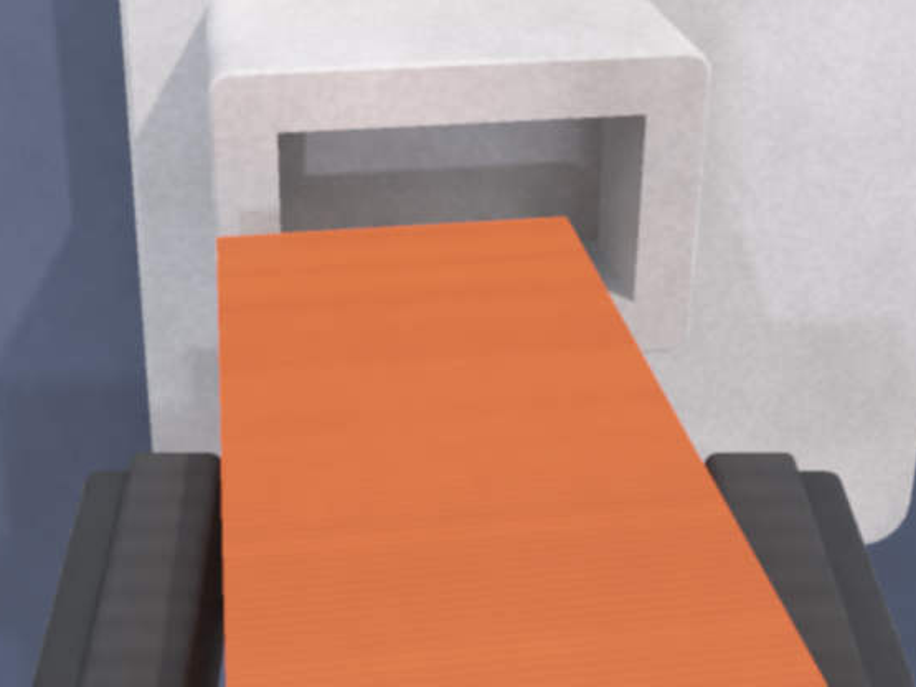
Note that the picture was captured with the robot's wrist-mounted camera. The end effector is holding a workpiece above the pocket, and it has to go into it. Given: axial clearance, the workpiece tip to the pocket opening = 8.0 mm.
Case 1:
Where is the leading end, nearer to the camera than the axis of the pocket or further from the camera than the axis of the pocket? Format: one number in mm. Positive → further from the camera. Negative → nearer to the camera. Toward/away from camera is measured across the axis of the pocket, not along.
1.4
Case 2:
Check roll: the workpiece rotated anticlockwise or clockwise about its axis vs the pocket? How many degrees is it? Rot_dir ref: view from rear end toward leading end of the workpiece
0°
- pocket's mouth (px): (463, 221)
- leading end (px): (393, 307)
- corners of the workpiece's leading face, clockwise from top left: (216, 236), (566, 216), (558, 373), (224, 397)
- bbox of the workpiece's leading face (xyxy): [216, 216, 566, 397]
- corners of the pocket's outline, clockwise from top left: (277, 132), (646, 114), (634, 302), (283, 325)
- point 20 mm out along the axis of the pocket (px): (509, 337)
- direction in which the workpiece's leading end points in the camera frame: [-0.13, -0.35, 0.93]
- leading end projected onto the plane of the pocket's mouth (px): (382, 263)
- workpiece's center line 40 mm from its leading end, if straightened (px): (484, 654)
